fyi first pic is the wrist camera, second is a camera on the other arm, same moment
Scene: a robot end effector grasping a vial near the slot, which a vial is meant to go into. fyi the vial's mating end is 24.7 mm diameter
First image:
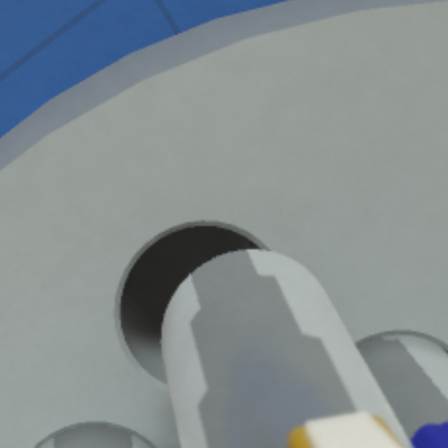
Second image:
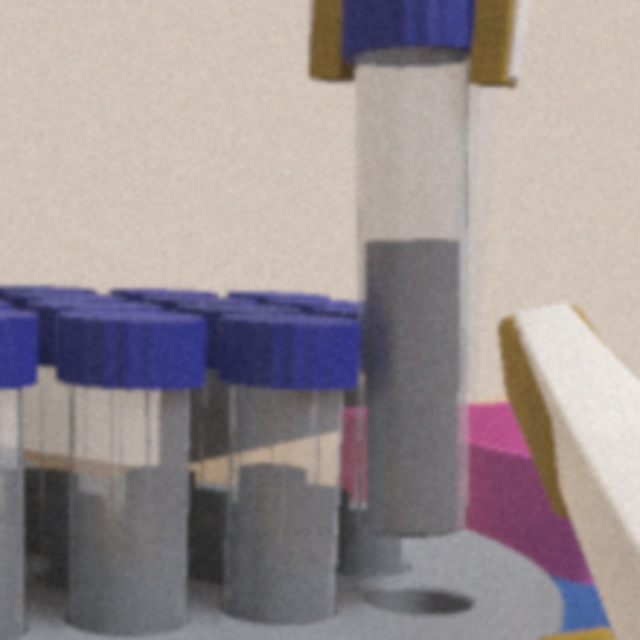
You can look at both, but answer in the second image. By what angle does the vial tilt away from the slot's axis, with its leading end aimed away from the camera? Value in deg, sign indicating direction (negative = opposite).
-2
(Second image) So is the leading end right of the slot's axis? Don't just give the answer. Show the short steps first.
Leading end at (412, 528), slot at (417, 599)
Gap along the axis ≈ 17.9 mm
Pushed straight in, it lands at (407, 603)
Its miss has a component of 10.1 px left
Scale that way ≈ 4.28 px/mm
Offset = 10.1 / 4.28 = 2.4 mm
=> No
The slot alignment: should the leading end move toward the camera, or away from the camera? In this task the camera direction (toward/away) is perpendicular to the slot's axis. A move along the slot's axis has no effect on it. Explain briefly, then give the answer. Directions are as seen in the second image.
The second image: leading end at (412, 528), slot at (417, 599)
The first image: leading end at (246, 334), slot at (202, 311)
Let g be the gap along the axis, d the offset away from the second image's camera, and s the offset to the right in the second image
s ≈ -2.4 mm
In the second image it looks 16.2 mm out along the axis: 0.96 g + 0.26 d = 16.2
In the first image it looks 4.8 mm across the axis (right is positive): -0.97 d - 0.25 s = 4.8
Solving: g = 18.0 mm, d = -4.3 mm
=> Away
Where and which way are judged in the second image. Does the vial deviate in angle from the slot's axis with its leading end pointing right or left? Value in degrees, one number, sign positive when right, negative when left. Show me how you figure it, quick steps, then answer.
Leading end at (412, 528)
50 mm back along its center line: (412, 308)
If it were straight, that would be at (425, 309)
The difference has a component of 12.8 px left
At about 4.5 px/mm, that's 12.8 / 4.5 = 2.8 mm
Its tail end leans asin(2.8 / 50) = 3° that way, so its leading end points right
=> 3
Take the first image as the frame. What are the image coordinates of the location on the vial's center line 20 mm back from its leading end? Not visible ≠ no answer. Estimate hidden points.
(263, 380)
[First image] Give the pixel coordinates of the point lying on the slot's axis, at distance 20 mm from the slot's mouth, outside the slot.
(213, 342)
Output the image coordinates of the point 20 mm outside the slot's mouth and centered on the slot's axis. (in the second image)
(422, 516)
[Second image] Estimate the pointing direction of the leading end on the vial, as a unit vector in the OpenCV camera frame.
[0.01, 0.98, 0.18]
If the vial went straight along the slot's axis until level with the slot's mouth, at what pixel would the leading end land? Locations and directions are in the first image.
(234, 307)
